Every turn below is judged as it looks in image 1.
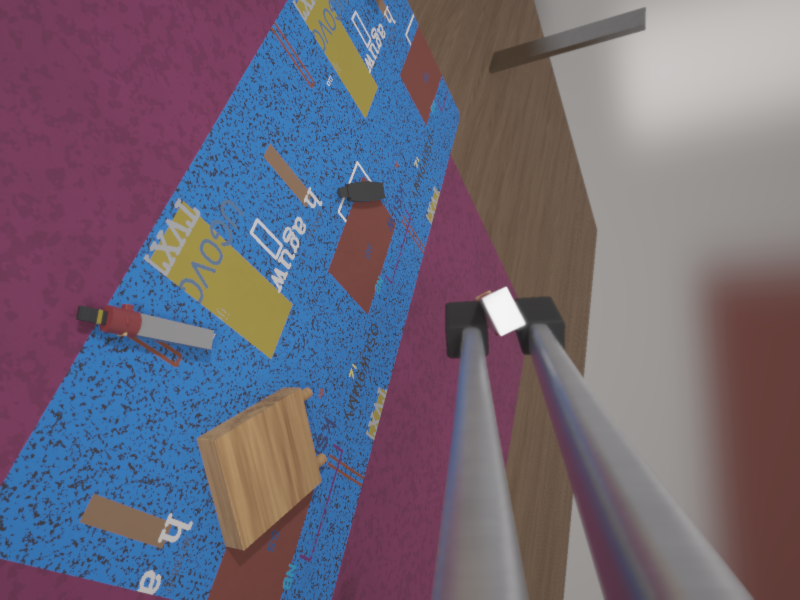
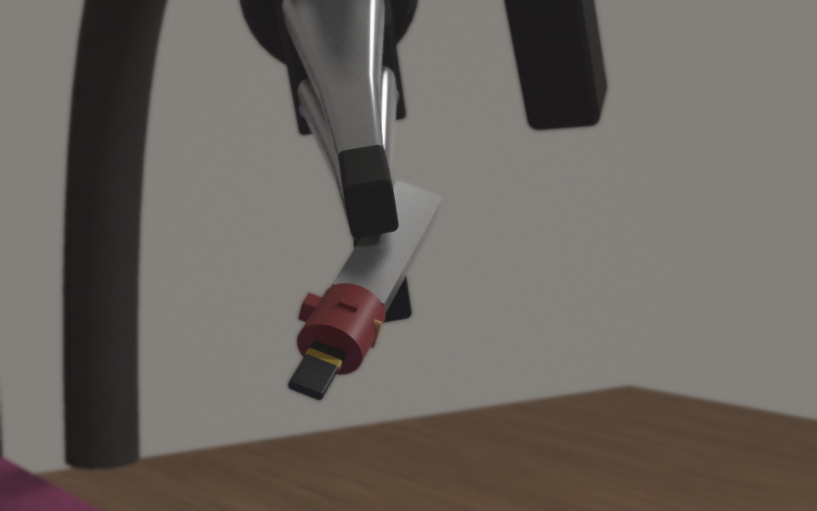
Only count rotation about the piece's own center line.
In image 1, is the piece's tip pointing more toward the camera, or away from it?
away
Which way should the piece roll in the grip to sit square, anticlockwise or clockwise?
clockwise
